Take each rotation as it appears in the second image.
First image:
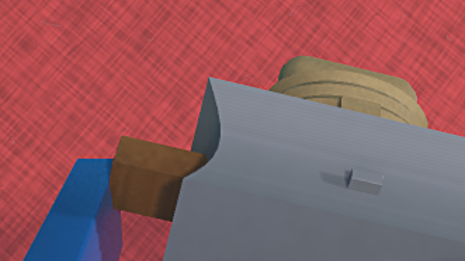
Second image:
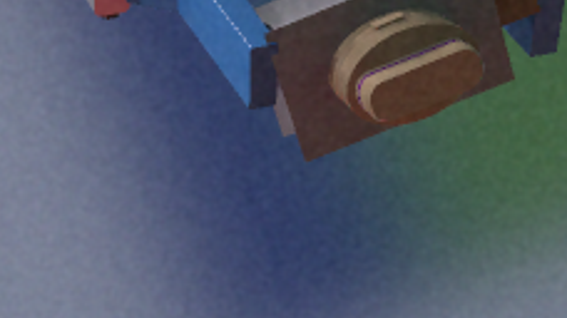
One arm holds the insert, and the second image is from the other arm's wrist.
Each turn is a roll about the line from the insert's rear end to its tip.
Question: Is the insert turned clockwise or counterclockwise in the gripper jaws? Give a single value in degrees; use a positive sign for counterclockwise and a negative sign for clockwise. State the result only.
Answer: +14

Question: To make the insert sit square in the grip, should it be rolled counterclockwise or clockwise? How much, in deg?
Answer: 14 degrees clockwise
